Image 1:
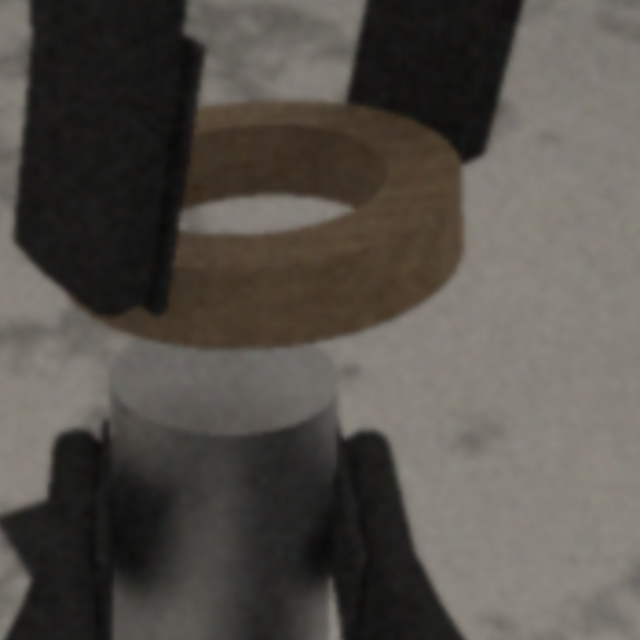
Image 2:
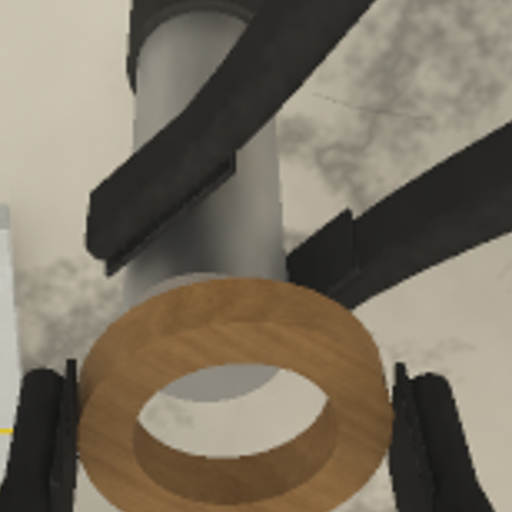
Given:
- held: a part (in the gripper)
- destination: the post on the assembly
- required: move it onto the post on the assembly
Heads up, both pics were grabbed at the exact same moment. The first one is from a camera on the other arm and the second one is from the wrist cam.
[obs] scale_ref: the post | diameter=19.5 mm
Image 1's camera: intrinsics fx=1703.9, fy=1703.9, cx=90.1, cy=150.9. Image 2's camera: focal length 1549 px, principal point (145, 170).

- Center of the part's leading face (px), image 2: (230, 389)
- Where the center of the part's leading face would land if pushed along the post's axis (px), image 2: (228, 300)
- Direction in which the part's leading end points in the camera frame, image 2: [-0.04, -0.62, 0.79]
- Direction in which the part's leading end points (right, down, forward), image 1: [0.11, 0.92, 0.38]
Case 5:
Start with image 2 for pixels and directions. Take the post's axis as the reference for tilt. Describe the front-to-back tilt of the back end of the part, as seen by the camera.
Leaning away from the camera
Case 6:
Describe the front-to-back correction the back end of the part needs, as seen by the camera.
Leaning toward the camera
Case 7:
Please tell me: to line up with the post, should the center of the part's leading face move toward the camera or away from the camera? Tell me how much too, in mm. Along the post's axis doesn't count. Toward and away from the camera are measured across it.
Away, 5.8 mm
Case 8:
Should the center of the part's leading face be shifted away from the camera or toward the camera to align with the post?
Away
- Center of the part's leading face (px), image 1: (257, 251)
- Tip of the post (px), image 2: (205, 339)
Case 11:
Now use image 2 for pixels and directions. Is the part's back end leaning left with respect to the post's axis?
No
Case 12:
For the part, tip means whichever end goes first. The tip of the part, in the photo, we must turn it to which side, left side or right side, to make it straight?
right
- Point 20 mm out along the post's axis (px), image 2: (206, 468)
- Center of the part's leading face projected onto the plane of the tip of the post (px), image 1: (254, 410)
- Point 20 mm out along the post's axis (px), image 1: (226, 158)
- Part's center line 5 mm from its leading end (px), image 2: (234, 425)
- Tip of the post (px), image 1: (223, 374)
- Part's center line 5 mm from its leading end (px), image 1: (253, 193)
